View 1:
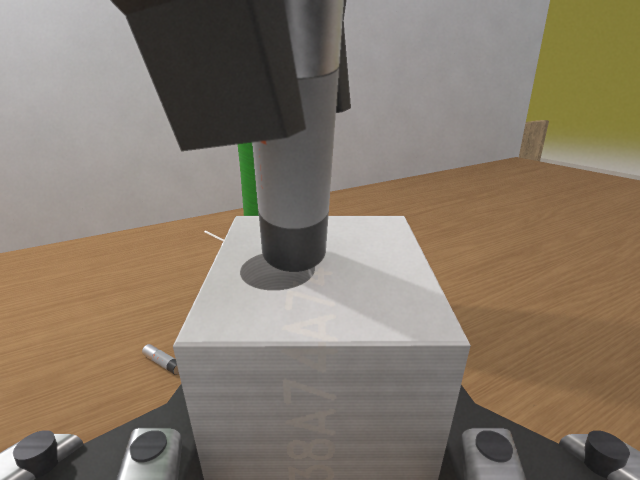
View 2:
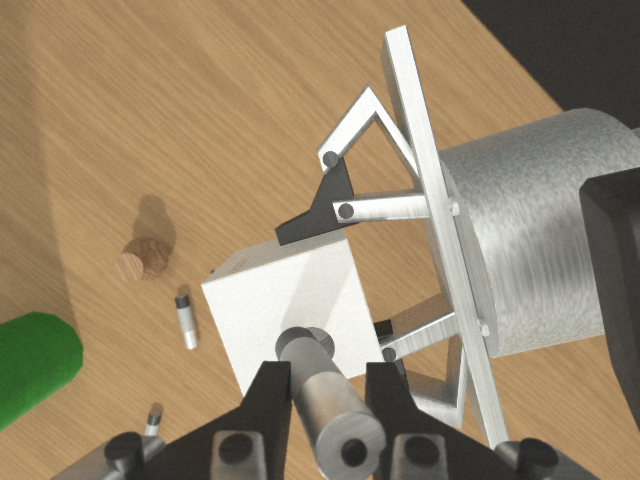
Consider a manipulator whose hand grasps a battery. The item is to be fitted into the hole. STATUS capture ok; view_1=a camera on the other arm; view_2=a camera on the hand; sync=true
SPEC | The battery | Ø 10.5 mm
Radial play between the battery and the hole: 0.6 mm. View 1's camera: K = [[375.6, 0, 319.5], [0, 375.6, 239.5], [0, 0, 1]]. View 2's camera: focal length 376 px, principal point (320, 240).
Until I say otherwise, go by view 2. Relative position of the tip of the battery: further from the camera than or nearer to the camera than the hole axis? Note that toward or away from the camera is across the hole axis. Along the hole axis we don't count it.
nearer

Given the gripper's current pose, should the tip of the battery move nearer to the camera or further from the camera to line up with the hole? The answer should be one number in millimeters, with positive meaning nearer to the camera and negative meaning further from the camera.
-1.0

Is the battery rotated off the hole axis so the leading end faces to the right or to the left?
left

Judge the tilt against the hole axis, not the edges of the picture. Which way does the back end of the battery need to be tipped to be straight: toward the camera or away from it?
The back end needs to be tipped away from the camera.

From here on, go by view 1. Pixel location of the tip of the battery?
(294, 250)

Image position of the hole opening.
(277, 269)

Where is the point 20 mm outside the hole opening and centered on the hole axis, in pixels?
(270, 141)

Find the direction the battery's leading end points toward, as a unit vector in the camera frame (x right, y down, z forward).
[-0.04, 0.74, 0.67]

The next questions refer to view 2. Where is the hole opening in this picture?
(312, 348)

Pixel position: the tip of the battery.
(295, 346)

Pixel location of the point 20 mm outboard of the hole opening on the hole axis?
(311, 393)

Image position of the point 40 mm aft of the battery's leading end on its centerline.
(343, 434)

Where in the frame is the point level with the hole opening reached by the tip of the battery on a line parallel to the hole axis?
(295, 344)

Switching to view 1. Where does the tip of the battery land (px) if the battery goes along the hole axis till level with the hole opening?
(294, 257)

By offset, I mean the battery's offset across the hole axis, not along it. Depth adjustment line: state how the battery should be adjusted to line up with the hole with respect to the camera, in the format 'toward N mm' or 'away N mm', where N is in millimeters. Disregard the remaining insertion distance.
toward 3.3 mm

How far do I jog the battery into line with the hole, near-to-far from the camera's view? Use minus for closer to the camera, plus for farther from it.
-3.3 mm
